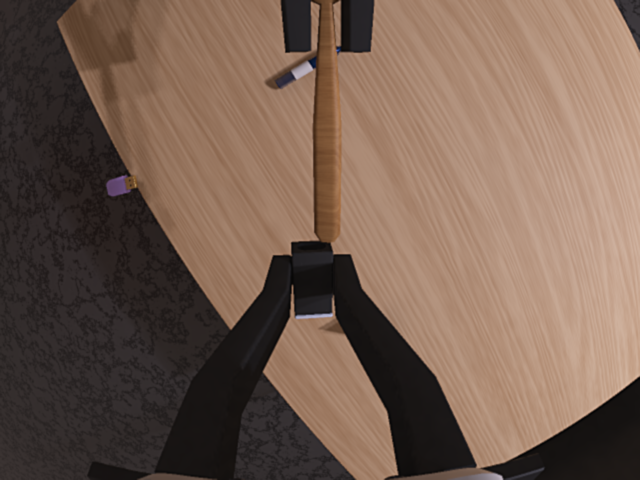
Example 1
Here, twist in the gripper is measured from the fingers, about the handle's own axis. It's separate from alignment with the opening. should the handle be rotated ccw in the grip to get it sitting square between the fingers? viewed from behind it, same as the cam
yes
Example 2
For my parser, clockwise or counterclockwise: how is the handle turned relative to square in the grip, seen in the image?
clockwise
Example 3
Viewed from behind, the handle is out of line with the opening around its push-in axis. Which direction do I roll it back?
Counterclockwise
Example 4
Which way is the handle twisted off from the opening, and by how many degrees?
Clockwise, 21°
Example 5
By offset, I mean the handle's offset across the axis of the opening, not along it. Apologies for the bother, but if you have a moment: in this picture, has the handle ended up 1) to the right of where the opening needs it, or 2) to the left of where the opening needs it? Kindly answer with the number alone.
1
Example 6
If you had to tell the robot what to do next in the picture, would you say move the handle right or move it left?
I'd say move it left.
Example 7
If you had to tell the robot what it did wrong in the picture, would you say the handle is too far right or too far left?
I'd say it's too far right.
